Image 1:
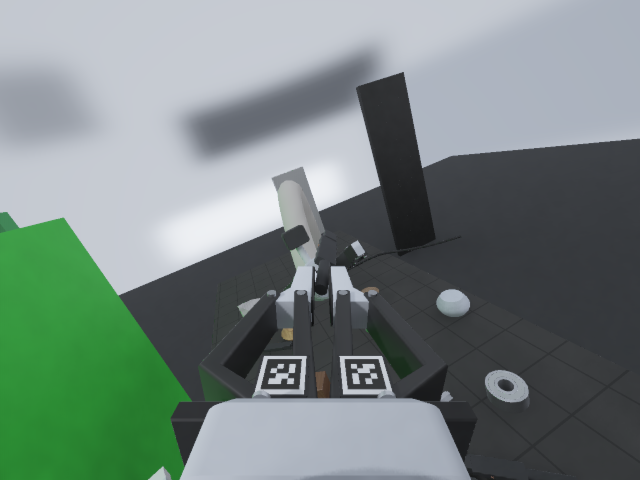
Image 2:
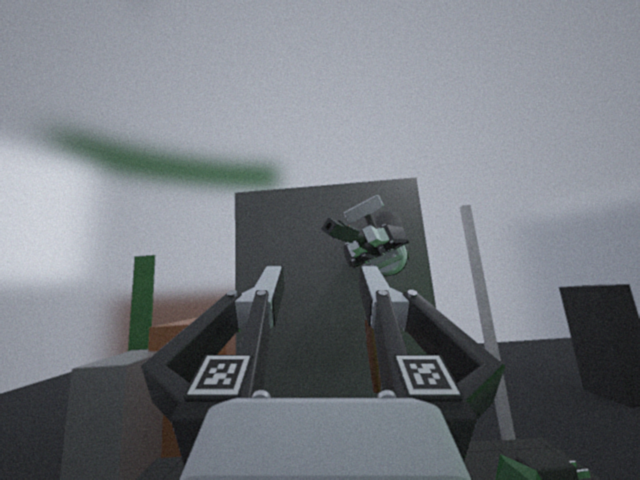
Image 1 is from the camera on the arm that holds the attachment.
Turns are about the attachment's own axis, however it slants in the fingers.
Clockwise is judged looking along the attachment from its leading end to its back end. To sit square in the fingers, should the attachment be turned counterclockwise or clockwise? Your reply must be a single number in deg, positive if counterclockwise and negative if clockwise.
-28

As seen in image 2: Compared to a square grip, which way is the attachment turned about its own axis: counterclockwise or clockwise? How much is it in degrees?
28 degrees counterclockwise

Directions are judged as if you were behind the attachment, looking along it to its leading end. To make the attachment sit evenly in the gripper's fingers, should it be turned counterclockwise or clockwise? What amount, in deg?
28 degrees counterclockwise
